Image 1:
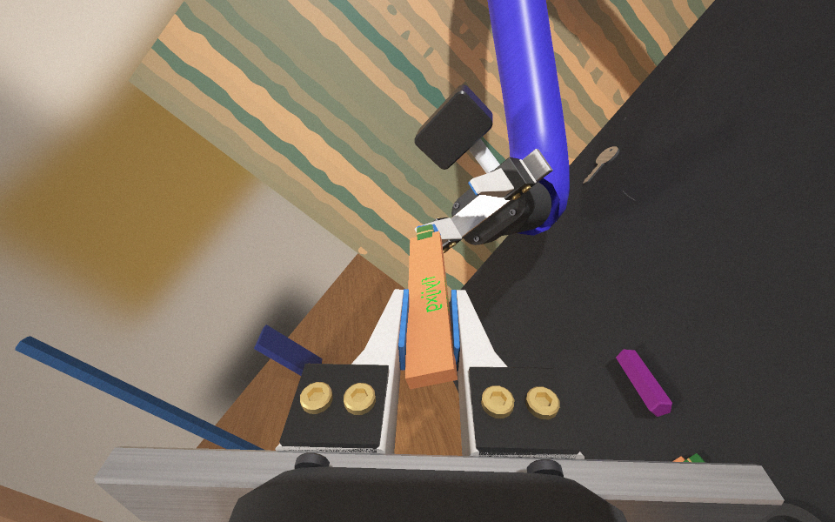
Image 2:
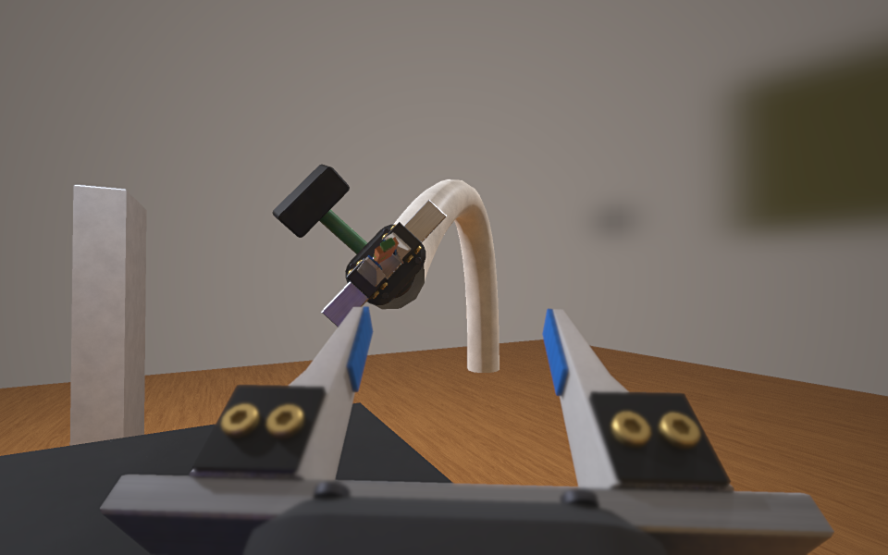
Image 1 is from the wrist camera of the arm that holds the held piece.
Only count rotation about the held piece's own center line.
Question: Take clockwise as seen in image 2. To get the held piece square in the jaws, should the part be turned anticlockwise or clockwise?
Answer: anticlockwise
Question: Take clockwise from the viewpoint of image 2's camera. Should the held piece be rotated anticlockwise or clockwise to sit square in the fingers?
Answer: anticlockwise
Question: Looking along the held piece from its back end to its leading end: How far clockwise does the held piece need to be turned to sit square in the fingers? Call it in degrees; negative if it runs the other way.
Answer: +16
